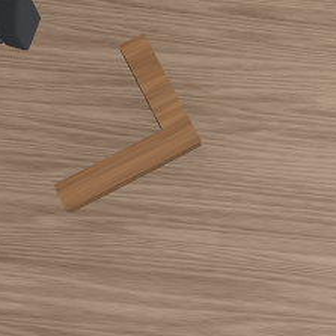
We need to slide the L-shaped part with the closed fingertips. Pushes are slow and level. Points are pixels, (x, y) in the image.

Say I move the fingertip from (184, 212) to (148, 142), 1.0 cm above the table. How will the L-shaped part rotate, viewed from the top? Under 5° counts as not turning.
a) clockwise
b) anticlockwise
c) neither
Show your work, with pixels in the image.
In the image, it goes mostly up.
The center of mass is at (139, 131).
The push's line passes through the center of mass.
Pushing up, through the center of mass, slides it with almost no turn.
Answer: c
